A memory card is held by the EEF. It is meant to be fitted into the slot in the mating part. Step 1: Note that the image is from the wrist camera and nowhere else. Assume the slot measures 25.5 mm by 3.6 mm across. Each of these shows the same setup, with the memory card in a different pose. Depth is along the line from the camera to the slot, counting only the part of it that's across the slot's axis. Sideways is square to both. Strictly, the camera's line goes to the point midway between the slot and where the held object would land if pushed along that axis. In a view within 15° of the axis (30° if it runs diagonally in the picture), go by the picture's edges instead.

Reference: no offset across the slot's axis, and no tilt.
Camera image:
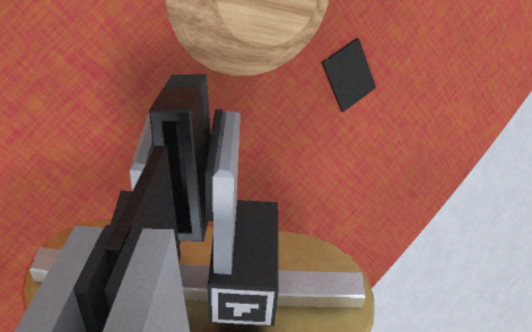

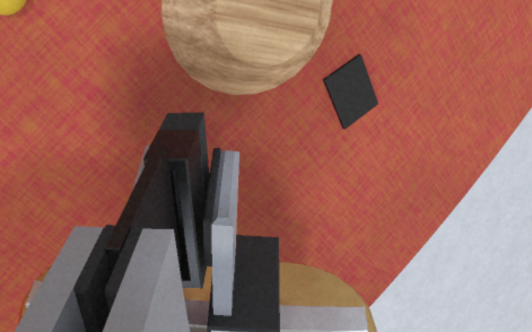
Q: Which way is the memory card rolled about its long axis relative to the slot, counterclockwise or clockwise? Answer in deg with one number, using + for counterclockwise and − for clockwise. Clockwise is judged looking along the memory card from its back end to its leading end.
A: 0
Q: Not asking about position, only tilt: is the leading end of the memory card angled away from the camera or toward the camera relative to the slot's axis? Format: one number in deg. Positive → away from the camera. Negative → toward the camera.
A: 0
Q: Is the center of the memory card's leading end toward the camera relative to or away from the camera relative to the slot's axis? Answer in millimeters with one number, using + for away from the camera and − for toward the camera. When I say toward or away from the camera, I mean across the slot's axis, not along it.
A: -5.8
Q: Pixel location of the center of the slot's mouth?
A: (173, 229)
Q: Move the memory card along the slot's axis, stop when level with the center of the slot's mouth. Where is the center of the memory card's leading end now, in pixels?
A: (169, 200)
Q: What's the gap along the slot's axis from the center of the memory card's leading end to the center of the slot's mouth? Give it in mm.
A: 0.9 mm
